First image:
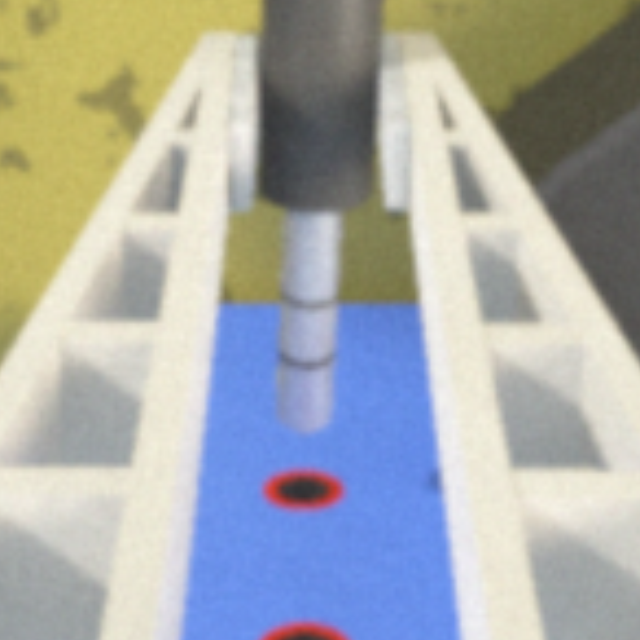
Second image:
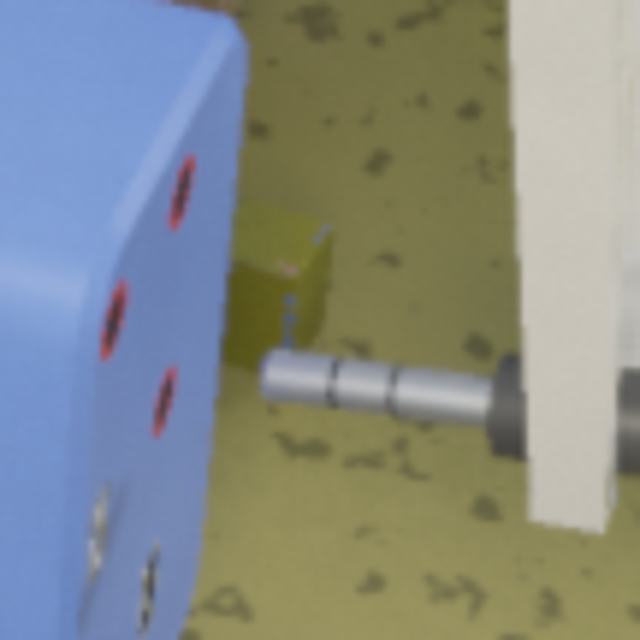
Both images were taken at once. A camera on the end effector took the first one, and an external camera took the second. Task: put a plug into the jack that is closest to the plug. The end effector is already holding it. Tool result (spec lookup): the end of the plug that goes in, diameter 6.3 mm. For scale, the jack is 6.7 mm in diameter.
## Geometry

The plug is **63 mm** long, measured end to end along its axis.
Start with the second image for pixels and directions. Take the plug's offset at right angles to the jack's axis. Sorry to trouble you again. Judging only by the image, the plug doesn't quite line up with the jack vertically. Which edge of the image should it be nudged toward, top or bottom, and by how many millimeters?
Bottom, 6.5 mm
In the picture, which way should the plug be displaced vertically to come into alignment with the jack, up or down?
Down
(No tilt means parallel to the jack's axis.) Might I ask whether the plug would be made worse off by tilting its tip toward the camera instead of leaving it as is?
No
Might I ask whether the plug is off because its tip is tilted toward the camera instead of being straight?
No
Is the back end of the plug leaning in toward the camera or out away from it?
toward
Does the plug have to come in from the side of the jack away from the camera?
No
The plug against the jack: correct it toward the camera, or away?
away
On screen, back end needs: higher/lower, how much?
Lower, 6°
